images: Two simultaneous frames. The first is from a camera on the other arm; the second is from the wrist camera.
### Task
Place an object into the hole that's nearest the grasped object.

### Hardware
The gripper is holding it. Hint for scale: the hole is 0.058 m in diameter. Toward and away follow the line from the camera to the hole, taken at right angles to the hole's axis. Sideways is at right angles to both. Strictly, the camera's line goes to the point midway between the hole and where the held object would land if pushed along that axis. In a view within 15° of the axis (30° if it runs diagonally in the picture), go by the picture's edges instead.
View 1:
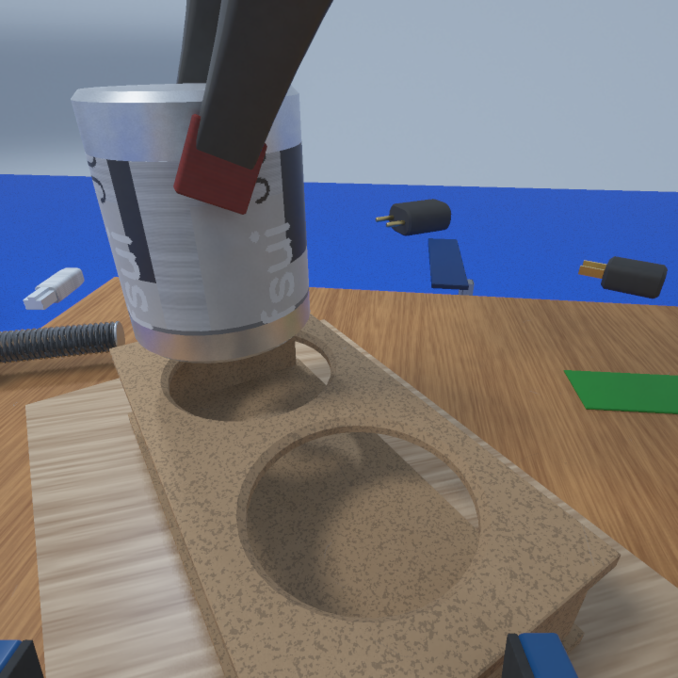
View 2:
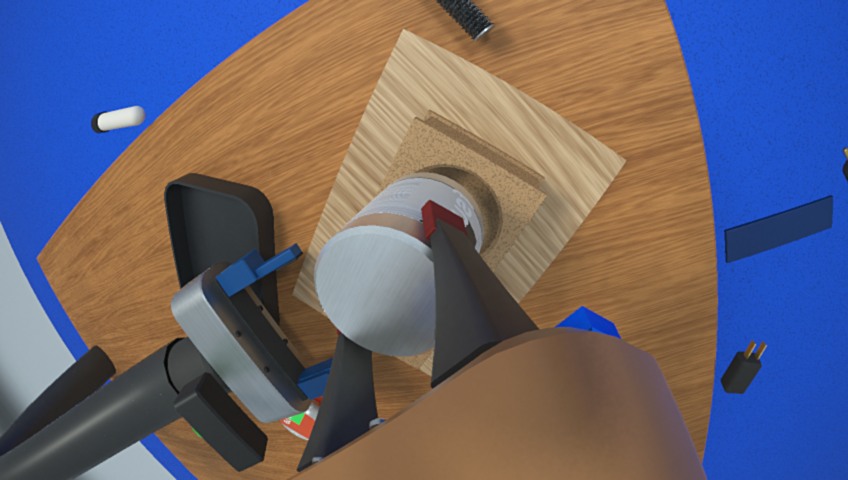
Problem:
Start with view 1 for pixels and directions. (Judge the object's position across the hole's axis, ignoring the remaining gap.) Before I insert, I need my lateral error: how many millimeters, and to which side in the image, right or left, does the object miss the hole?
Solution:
6.6 mm, left
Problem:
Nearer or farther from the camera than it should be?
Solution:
nearer
